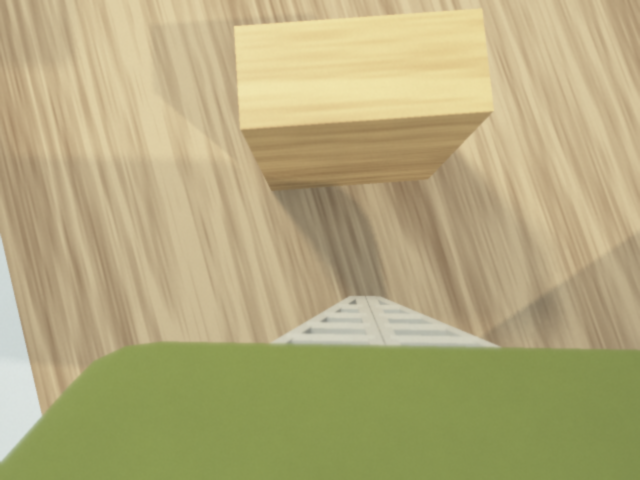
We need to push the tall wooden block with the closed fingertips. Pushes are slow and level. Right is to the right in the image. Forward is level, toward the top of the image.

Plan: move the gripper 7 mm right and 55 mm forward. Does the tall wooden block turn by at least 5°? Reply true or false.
true

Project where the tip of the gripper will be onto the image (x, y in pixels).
(384, 142)

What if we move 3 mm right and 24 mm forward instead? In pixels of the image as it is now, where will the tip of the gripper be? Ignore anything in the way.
(373, 238)
